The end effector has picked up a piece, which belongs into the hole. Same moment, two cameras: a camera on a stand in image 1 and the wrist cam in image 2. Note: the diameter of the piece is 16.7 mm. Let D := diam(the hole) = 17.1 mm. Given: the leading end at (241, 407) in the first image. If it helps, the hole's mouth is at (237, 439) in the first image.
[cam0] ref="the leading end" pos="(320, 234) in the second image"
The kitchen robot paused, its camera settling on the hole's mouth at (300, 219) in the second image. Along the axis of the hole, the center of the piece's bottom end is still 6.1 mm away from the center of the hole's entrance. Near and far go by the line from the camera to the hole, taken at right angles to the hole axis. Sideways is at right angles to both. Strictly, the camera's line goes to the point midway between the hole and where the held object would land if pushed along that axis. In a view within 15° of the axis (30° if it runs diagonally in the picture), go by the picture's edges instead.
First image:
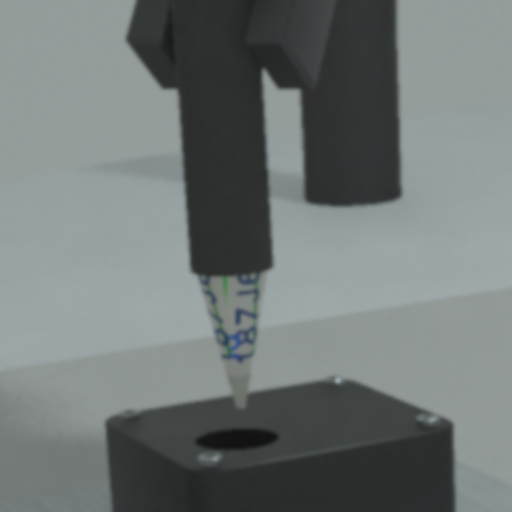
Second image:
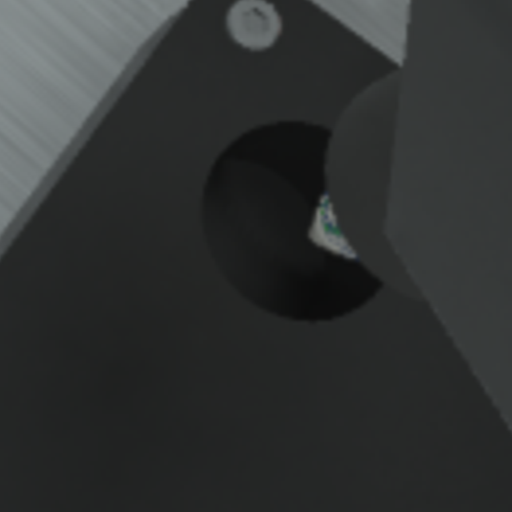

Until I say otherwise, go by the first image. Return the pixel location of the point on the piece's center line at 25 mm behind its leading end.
(233, 285)
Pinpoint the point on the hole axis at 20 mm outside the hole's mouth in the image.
(231, 342)
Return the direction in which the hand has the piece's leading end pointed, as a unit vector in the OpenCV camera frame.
[0.05, 0.96, 0.29]
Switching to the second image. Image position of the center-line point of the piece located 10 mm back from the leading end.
(359, 218)
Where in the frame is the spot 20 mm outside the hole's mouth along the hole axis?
(375, 187)
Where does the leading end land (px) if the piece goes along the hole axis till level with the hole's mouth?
(299, 242)
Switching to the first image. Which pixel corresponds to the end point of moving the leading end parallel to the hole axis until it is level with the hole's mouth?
(242, 436)
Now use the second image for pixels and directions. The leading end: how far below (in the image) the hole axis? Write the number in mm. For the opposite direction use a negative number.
1.7
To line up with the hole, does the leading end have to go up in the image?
yes
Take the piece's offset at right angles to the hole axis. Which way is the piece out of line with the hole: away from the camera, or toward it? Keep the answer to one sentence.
It is out of line toward the camera.
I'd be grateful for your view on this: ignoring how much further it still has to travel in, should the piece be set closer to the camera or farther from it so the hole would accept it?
farther
